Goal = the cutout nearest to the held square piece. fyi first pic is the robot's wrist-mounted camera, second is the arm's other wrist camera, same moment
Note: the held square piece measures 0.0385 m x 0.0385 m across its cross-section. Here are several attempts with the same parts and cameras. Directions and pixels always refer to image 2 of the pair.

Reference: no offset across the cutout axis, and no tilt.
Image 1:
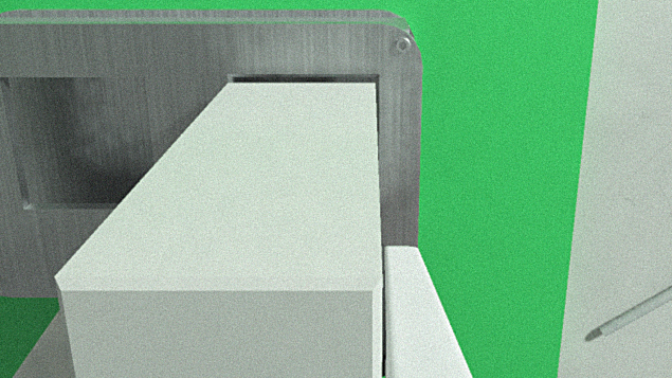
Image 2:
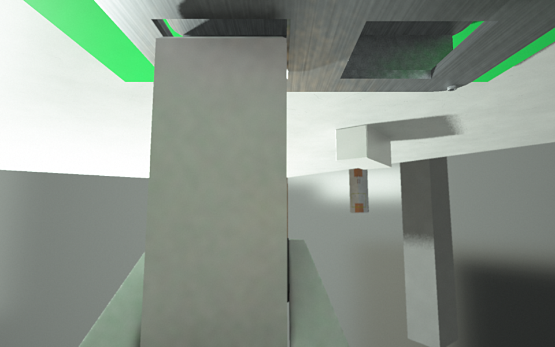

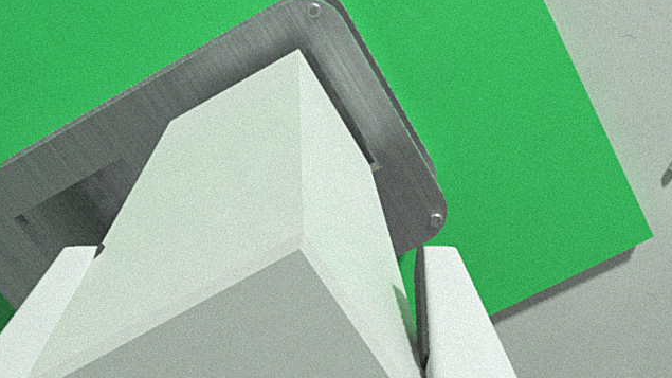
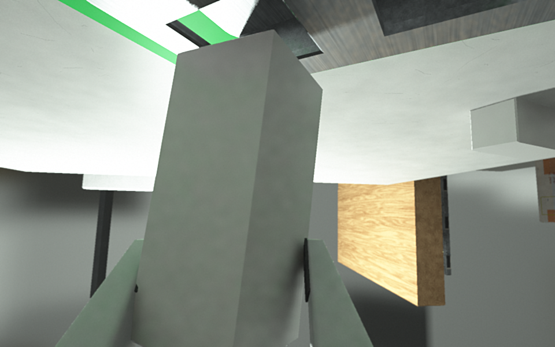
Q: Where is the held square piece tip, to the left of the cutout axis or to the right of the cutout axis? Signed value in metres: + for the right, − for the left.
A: 0.002
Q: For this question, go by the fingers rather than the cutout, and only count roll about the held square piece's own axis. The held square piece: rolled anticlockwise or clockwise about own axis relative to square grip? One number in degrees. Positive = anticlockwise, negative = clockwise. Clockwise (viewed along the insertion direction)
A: 29
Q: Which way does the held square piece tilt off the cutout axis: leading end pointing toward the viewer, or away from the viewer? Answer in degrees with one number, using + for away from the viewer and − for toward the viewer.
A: 1
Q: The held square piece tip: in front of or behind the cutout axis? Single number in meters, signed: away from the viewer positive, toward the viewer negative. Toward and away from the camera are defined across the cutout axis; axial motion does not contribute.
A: 0.003
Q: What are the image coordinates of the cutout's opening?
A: [250, 39]

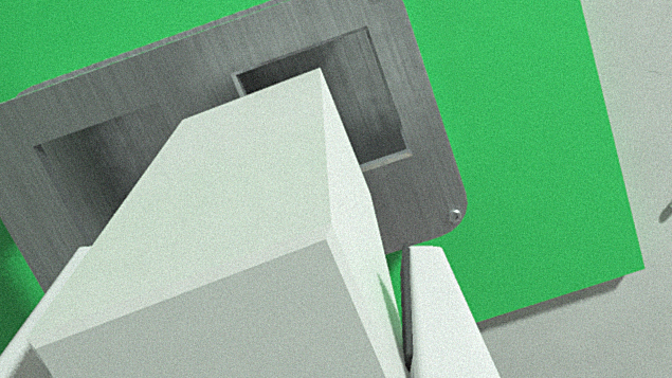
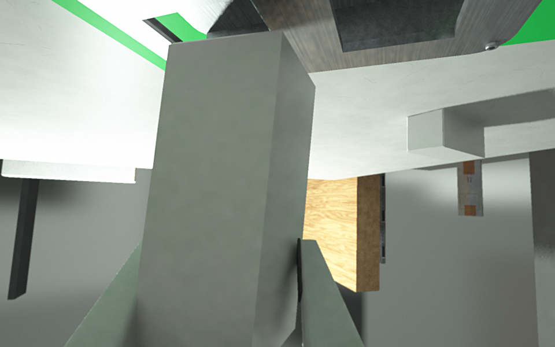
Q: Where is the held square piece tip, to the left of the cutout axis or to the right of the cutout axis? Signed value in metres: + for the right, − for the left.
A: 0.010
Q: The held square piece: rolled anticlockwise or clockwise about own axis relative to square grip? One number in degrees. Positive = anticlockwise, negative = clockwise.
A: 20
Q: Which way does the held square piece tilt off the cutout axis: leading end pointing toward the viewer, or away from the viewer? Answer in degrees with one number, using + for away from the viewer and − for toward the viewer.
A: -1
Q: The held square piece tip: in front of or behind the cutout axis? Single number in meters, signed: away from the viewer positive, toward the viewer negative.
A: -0.010
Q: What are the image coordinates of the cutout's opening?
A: [223, 42]

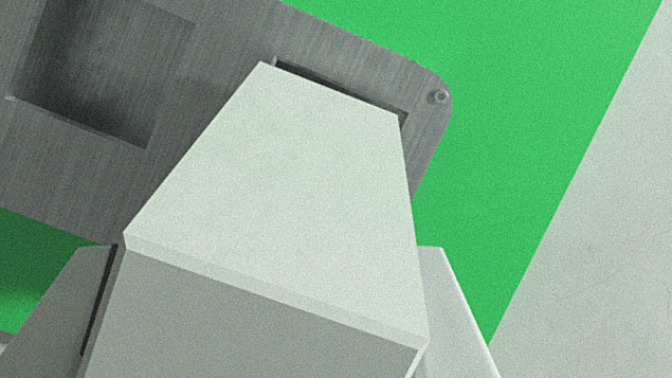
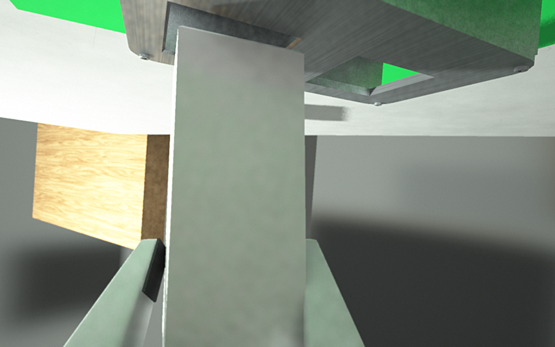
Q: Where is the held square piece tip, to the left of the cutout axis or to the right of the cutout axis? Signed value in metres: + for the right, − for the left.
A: 0.003
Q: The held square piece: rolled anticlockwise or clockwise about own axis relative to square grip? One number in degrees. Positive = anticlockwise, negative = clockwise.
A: -22
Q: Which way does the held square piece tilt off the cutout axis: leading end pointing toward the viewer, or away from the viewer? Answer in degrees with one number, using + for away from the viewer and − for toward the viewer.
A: 8
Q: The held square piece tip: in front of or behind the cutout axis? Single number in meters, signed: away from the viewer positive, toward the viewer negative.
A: 0.001
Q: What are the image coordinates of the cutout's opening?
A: [225, 46]
